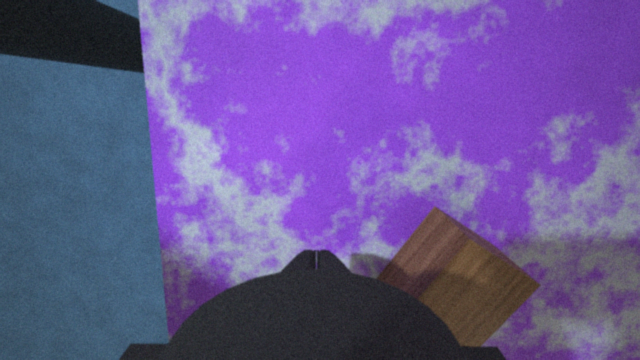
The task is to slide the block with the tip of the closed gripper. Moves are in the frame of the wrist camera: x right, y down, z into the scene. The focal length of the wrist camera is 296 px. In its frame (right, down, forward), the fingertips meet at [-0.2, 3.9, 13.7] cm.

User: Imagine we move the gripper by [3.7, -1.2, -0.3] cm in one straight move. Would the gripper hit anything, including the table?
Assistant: No

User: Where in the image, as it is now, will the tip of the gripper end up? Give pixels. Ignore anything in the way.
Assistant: [397, 239]

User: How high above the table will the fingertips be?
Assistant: 3.4 cm
